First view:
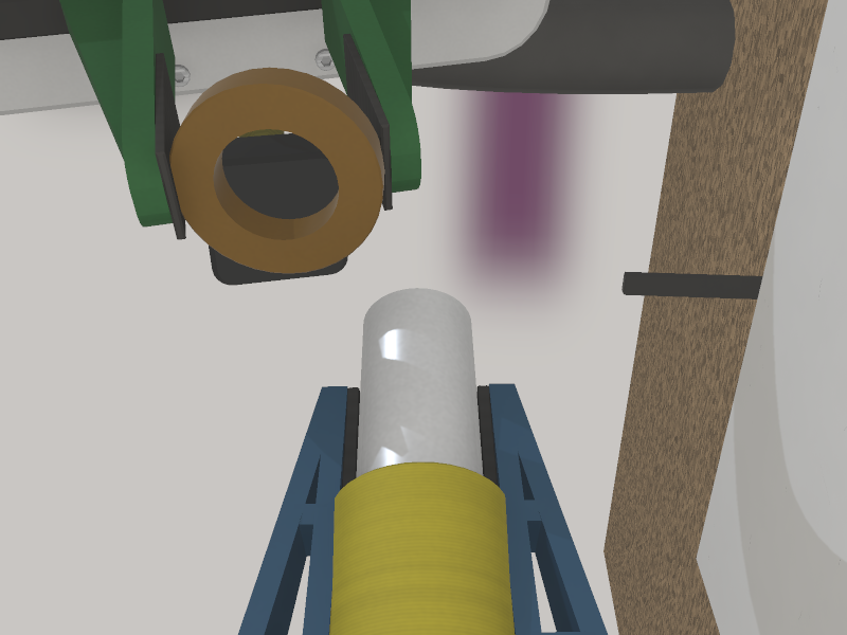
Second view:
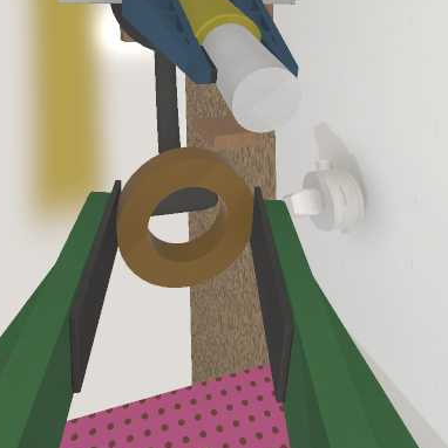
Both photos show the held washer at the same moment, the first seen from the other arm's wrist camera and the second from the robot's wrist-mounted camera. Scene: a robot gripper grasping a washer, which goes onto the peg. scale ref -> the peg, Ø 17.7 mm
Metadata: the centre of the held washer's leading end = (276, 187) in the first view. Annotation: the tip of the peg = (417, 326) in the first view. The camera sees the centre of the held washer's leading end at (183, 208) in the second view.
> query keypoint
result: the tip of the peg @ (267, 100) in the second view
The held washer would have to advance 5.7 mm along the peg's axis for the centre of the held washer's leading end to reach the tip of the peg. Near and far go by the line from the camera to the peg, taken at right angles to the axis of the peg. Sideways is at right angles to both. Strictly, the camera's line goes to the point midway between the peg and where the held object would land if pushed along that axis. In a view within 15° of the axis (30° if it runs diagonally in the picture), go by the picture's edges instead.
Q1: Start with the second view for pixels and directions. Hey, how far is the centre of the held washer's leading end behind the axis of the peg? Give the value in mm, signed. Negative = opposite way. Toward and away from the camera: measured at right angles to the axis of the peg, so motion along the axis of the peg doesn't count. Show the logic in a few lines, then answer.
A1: The second view: leading end at (183, 208), peg at (267, 100)
The first view: leading end at (276, 187), peg at (417, 326)
Let g be the gap along the axis, d the offset away from the second view's camera, and s the offset to the right in the second view
s ≈ -28.7 mm
In the second view it looks 8.1 mm out along the axis: 0.59 g + 0.78 d + 0.2 s = 8.1
In the first view it looks -20.3 mm across the axis (right is positive): 0.43 d + 0.9 s = -20.3
Solving: g = 6.5 mm, d = 12.9 mm
Final answer: 12.9
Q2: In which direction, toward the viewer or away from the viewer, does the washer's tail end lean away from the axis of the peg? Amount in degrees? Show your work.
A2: If it were straight, the washer would be seen about 44° from end-on
It's seen about 36° from end-on
Its tail end leans 44 - 36 = 8° toward the viewer, so its leading end points away from the viewer
Final answer: Toward, 8°
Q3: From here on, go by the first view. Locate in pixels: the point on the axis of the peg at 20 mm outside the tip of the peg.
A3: (416, 244)
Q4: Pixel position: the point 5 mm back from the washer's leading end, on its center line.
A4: (281, 171)
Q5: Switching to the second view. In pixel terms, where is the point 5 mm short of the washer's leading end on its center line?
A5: (187, 221)
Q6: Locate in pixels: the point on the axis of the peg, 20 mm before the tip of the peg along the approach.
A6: (305, 150)
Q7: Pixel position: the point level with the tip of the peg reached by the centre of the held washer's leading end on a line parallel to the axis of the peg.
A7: (179, 191)
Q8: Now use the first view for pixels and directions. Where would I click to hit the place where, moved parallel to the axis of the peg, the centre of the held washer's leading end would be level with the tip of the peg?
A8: (272, 212)
